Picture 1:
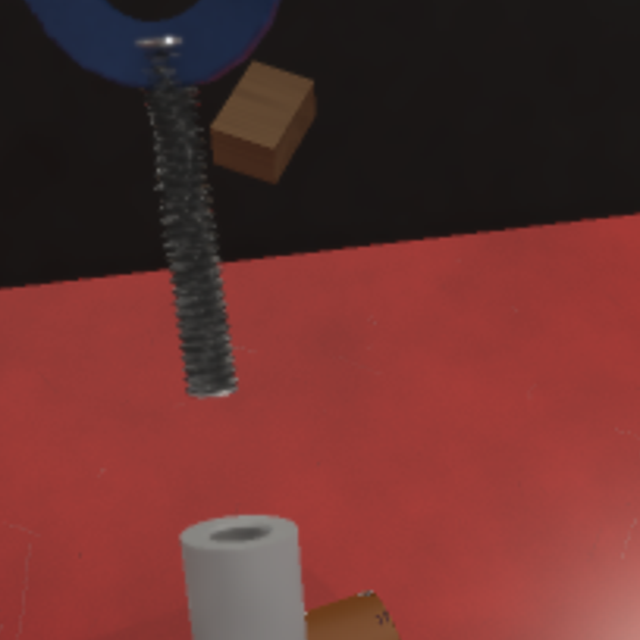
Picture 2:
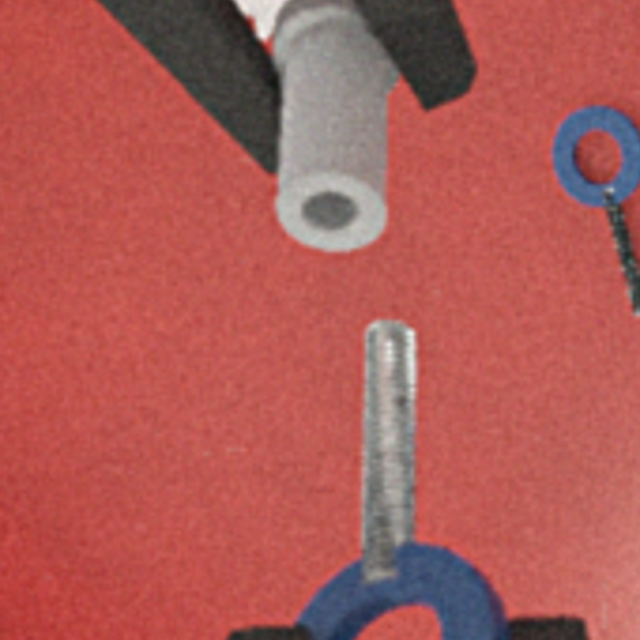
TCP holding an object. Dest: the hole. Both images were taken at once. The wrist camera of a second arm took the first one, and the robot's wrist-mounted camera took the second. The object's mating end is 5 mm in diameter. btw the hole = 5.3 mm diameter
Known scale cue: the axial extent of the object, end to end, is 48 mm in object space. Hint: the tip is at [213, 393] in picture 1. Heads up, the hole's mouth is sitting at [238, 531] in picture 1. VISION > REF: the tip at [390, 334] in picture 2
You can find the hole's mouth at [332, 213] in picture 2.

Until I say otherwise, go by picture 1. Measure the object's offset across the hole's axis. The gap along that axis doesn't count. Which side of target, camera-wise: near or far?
Far.
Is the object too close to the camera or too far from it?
Too far
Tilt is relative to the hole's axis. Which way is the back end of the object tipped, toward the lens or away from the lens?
Toward the lens
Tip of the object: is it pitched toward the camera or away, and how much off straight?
Away, 2°
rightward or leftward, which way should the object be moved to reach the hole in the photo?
rightward
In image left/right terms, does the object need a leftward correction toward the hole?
No
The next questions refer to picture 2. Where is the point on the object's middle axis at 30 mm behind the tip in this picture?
[388, 597]
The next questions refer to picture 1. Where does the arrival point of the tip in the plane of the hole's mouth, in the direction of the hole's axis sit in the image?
[225, 511]
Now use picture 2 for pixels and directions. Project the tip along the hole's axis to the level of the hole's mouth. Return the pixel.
[391, 246]
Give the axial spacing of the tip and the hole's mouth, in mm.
11 mm
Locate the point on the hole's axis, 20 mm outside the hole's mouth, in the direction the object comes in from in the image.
[326, 376]
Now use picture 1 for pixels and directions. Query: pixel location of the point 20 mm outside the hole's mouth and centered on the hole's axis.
[215, 306]
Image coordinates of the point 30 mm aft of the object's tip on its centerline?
[161, 30]
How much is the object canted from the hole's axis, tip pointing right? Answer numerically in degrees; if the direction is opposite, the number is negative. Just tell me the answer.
+2
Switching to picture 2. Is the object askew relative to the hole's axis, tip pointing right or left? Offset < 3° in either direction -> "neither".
neither
